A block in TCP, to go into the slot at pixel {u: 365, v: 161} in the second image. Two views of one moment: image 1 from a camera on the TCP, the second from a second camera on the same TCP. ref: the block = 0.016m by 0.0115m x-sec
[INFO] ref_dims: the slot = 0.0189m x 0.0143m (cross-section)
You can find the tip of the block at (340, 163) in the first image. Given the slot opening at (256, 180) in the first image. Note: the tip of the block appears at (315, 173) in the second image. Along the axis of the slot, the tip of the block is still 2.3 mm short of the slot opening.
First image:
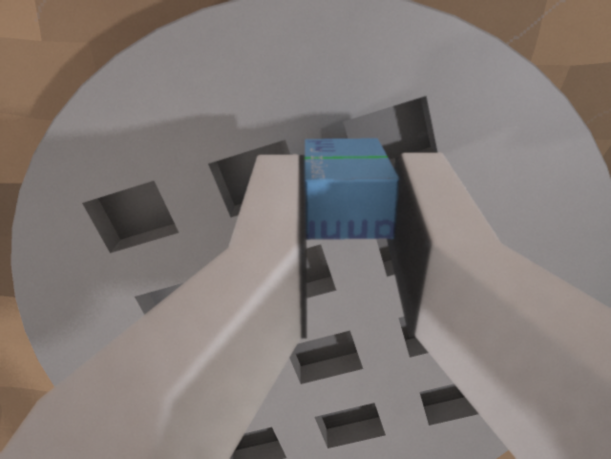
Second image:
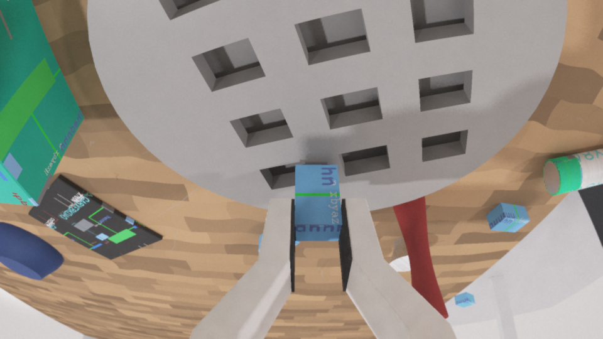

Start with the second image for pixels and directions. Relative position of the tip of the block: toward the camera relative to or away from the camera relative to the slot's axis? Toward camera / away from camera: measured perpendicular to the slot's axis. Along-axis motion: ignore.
Away

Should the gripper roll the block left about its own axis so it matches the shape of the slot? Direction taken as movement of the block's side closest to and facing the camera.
Yes

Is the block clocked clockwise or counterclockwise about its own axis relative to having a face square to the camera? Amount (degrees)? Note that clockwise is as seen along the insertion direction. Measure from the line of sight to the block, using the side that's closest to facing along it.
3° clockwise
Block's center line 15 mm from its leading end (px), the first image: (345, 186)
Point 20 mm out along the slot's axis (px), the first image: (247, 214)
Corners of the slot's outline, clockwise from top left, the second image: (338, 154), (386, 144), (390, 168), (345, 176)
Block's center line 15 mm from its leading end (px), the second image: (316, 205)
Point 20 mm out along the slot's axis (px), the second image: (371, 203)
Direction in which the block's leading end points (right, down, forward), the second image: [0.00, -0.77, 0.63]
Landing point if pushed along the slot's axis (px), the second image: (315, 168)
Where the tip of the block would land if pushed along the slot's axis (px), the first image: (340, 160)

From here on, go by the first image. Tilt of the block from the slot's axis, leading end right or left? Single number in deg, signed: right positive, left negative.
0

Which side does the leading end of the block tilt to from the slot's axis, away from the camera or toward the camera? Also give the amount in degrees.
0°
